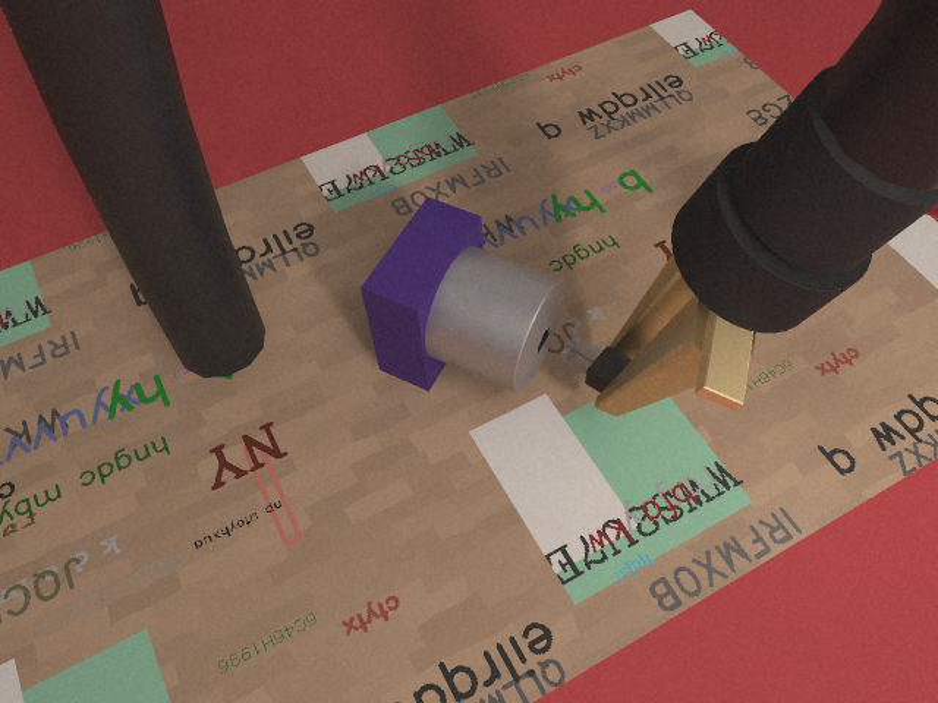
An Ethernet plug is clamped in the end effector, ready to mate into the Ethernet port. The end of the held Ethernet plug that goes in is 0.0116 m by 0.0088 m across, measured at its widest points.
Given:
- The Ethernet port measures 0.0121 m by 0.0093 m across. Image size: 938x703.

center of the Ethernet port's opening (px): (543, 340)
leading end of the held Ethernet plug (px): (569, 347)
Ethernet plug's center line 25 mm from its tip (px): (614, 375)
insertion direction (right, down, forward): [-0.89, -0.37, 0.26]
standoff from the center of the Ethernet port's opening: 12.0 mm
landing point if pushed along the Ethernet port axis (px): (545, 337)
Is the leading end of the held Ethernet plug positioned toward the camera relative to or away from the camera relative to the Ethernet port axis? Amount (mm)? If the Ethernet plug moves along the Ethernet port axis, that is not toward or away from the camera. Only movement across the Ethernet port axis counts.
Hard to tell from this view: probably between 6.0 mm toward and 9.0 mm away. I'd look again from closer, or from another side.
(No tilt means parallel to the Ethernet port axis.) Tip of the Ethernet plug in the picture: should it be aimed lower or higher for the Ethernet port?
lower
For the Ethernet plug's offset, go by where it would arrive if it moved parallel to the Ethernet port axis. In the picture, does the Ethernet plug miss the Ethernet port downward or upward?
It misses upward in the picture.
